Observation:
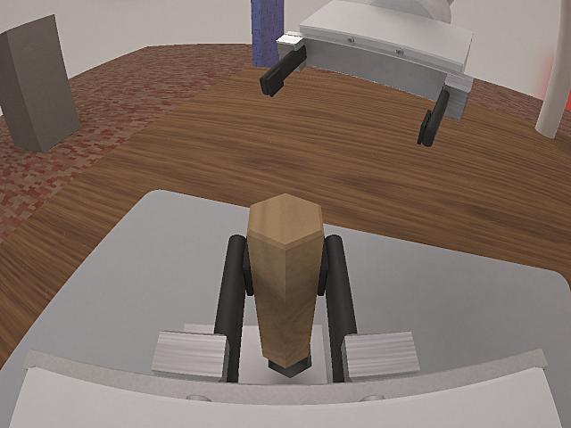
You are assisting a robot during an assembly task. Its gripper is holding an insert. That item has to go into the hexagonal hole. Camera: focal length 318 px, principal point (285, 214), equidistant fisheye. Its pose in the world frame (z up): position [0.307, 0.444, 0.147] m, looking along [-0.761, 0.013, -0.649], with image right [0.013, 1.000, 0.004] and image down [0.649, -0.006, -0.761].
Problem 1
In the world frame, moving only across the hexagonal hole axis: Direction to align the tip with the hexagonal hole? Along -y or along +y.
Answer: +y
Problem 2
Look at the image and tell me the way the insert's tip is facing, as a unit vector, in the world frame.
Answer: [0.00, 0.00, -1.00]
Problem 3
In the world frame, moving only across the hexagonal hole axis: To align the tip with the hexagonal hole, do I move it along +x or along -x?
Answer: -x
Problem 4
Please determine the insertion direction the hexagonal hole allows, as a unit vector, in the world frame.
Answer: [0.00, 0.00, -1.00]
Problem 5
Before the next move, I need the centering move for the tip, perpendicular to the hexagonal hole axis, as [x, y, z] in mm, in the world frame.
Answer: [-2.5, 2.1, 0.0]
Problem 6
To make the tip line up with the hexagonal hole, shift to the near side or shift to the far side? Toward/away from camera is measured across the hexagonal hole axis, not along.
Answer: Far side
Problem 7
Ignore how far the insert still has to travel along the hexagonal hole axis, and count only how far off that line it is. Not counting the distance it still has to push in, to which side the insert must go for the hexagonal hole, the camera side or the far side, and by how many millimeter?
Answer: To the far side, 2.6 mm.
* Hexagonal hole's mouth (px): (289, 355)
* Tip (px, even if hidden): (285, 346)
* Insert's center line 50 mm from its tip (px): (285, 279)
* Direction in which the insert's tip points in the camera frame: [0.00, 0.76, 0.65]
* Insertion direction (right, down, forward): [0.00, 0.76, 0.65]
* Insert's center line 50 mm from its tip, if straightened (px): (286, 279)
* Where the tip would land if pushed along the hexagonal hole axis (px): (285, 360)
